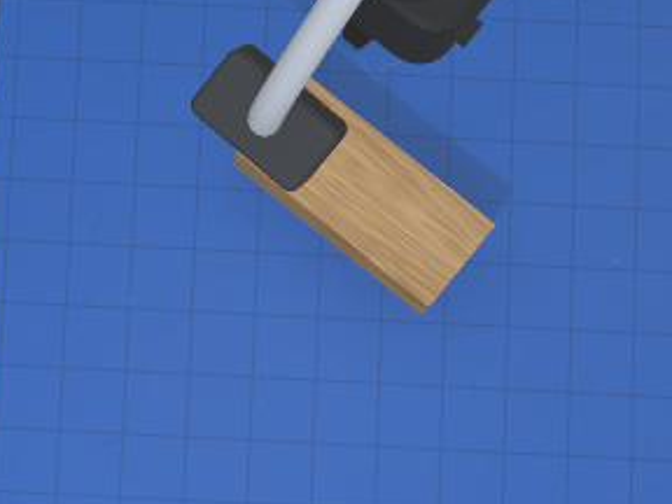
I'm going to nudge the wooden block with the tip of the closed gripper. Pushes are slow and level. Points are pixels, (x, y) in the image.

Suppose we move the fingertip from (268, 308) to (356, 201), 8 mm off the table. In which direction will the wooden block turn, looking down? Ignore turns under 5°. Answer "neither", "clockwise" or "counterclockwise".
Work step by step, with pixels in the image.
In the image, it goes mostly up.
The center of mass is at (362, 193).
The push's line passes through the center of mass.
Pushing up, through the center of mass, slides it with almost no turn.
Answer: neither
